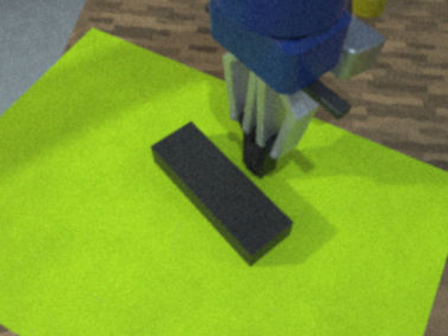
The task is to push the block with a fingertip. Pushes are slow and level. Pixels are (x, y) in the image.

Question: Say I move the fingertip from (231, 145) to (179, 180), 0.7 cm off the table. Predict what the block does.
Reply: It slides, and turns counterclockwise by about 35° (seen from above).
